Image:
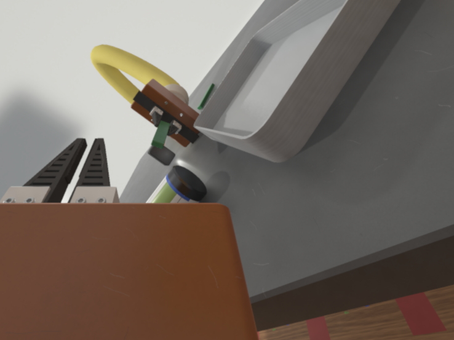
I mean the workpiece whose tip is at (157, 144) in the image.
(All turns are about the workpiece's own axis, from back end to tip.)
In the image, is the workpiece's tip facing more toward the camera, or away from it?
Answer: toward

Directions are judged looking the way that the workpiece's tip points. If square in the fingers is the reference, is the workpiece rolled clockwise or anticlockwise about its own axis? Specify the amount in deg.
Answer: 17° clockwise
